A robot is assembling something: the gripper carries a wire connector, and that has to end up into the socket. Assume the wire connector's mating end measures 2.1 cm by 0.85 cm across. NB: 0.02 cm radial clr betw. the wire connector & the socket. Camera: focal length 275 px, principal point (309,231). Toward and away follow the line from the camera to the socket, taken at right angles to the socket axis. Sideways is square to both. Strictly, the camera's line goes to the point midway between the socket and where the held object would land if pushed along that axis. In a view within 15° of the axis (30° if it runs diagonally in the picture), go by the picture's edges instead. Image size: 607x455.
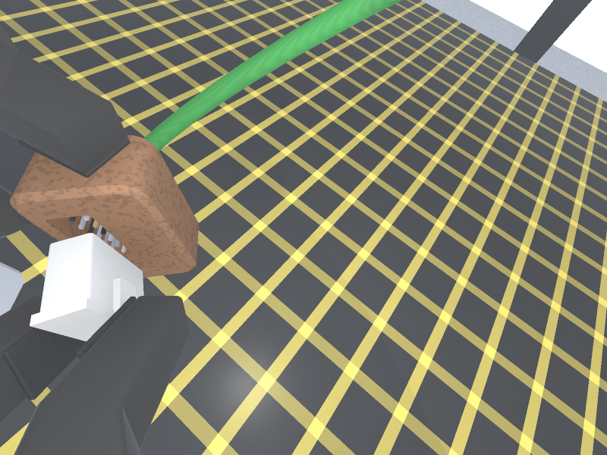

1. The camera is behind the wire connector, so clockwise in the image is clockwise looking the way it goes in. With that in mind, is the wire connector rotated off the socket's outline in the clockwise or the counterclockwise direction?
It's rotated off in the counterclockwise direction.
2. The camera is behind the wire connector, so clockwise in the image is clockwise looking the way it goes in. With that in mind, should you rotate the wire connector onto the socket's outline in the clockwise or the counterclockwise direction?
Rotate it in the clockwise direction.
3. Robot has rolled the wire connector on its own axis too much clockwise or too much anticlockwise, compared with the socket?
anticlockwise
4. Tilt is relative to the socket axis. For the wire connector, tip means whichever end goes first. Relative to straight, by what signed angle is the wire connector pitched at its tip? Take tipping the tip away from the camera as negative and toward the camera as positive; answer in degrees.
-6.9°
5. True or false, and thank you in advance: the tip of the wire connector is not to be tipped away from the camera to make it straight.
True
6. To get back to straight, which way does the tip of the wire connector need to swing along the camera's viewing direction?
Toward the camera
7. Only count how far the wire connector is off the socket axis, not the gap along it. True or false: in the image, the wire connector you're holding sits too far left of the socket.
False
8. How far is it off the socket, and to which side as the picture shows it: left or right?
2 mm to the right
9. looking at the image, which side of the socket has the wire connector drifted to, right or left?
right
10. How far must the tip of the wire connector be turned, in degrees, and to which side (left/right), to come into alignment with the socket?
8.8 degrees, right
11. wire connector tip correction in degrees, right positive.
8.8
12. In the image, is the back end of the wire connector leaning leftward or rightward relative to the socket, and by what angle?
Rightward, 8.8°
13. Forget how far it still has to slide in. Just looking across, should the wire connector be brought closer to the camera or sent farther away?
closer
